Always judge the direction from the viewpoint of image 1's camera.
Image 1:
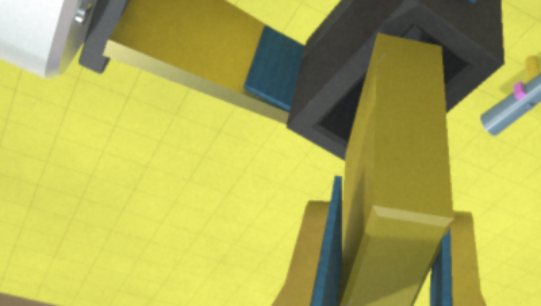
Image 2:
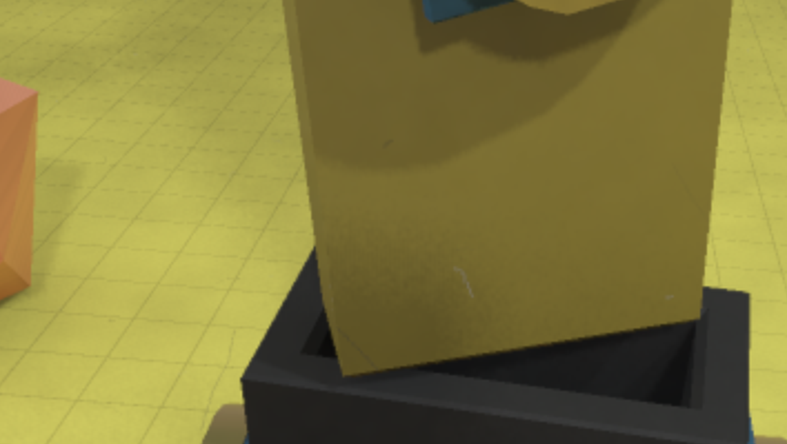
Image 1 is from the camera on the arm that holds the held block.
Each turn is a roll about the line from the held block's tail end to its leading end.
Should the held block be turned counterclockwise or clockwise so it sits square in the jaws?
counterclockwise
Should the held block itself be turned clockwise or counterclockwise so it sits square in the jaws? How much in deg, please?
counterclockwise, 11 deg
